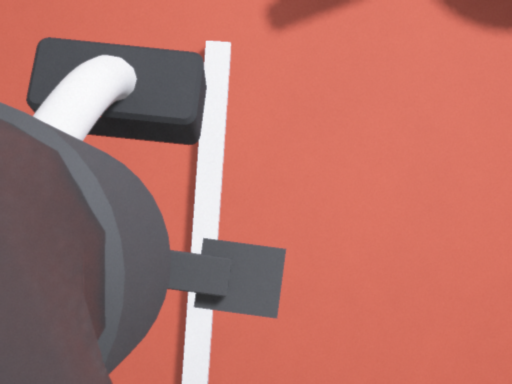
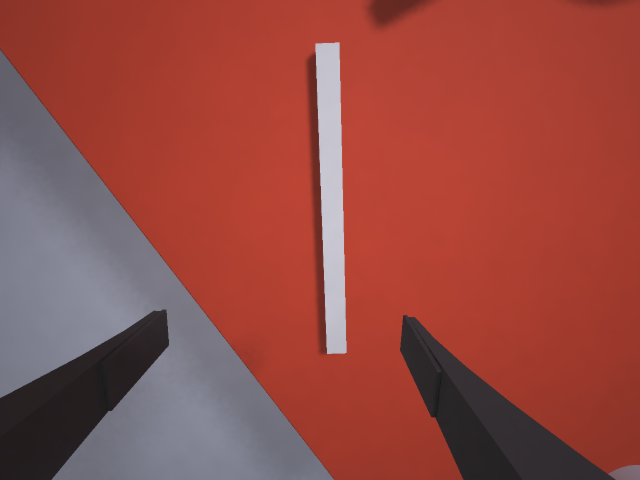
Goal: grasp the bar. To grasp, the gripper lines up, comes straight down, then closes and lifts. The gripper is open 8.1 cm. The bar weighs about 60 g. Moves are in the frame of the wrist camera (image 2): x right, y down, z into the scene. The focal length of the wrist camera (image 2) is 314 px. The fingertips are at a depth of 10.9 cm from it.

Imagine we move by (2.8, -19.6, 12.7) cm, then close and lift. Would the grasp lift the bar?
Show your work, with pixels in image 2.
Open fingertips: (287, 19) and (394, 23)
Their height above the table: 0.9 cm
Way in: clear.
Between the pads: nothing. They close 1.0 cm to the side of it.
Answer: No
